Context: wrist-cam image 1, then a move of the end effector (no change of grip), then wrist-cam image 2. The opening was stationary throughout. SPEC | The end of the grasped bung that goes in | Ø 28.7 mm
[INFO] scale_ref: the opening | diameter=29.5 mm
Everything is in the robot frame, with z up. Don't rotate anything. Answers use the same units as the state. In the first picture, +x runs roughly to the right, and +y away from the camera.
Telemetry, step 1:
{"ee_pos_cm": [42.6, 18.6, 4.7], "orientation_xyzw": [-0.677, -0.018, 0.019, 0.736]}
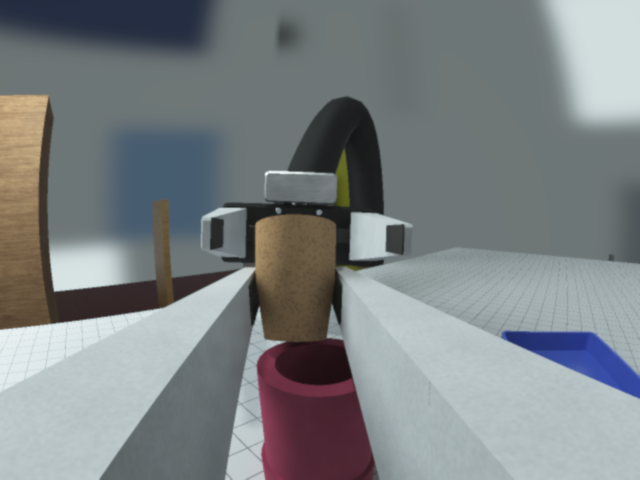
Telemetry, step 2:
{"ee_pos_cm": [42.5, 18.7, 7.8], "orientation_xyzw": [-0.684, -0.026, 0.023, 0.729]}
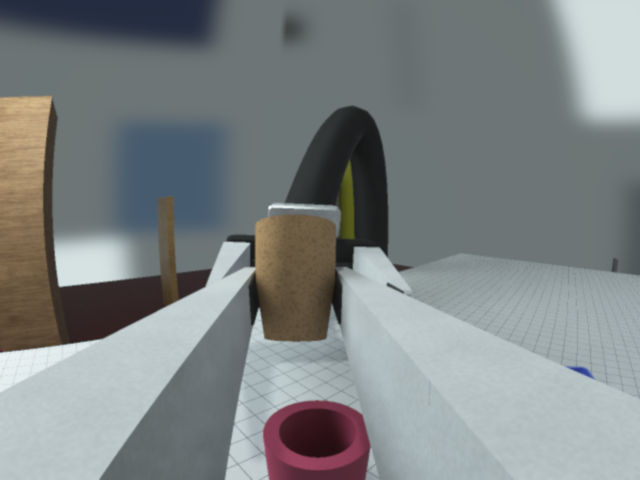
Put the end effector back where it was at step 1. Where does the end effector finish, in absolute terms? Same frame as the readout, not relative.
[42.6, 18.6, 4.7]
